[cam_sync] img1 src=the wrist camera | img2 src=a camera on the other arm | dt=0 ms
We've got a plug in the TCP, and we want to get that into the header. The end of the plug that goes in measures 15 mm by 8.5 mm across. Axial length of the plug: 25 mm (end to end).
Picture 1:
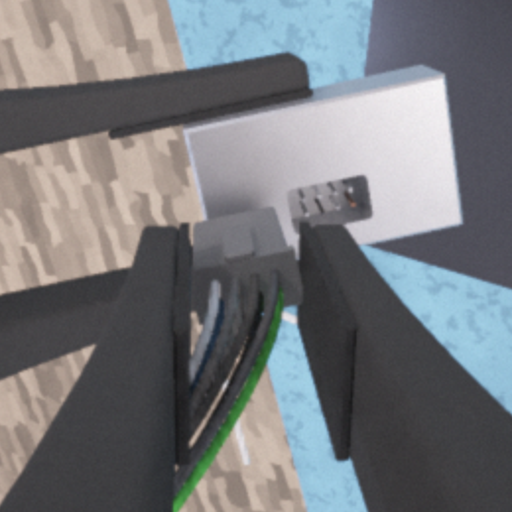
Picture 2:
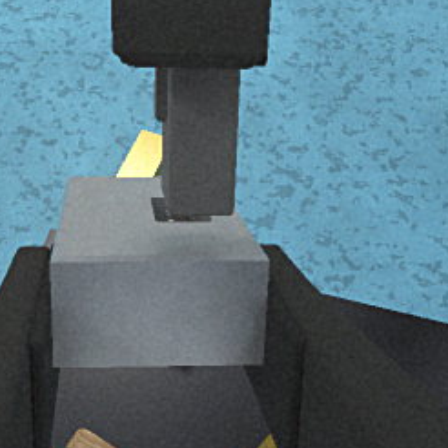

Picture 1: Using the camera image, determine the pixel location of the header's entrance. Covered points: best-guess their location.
(330, 204)
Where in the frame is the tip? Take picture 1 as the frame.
(238, 235)
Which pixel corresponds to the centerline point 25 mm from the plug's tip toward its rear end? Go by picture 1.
(246, 287)
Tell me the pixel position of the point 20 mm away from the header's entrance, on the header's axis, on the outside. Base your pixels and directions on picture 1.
(349, 238)
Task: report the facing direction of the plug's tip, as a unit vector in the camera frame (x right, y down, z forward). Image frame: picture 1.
[-0.07, -0.31, 0.95]
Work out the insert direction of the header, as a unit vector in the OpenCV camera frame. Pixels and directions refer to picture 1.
[-0.07, -0.31, 0.95]
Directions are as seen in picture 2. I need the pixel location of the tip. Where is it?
(195, 201)
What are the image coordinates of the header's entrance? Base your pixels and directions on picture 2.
(179, 208)
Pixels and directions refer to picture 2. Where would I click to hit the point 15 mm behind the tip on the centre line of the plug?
(198, 90)
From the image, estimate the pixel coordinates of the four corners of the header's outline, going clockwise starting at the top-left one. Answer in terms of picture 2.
(149, 197), (200, 197), (213, 221), (155, 222)
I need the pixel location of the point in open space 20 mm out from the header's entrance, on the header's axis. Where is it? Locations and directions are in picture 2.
(182, 84)
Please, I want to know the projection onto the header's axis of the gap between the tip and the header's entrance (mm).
6 mm
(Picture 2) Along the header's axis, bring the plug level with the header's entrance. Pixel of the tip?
(194, 242)
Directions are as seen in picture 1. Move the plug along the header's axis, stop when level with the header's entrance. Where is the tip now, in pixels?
(236, 225)
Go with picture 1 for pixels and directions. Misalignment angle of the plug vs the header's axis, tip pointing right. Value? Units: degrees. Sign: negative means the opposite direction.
0
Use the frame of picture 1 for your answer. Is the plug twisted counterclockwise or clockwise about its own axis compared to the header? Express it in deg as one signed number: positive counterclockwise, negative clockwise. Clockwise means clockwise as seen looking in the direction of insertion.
0
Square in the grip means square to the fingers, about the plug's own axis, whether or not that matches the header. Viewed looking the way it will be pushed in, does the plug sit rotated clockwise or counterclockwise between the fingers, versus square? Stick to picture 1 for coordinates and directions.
counterclockwise
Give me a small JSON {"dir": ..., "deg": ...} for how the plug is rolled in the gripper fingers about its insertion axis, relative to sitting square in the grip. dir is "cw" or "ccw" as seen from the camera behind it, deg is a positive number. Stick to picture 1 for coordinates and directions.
{"dir": "ccw", "deg": 12}
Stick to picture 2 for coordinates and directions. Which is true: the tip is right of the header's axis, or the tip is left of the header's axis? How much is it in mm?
Right, 2 mm
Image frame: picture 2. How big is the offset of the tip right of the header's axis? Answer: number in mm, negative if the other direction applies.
+2
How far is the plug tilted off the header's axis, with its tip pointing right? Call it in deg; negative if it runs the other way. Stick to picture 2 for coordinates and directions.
0
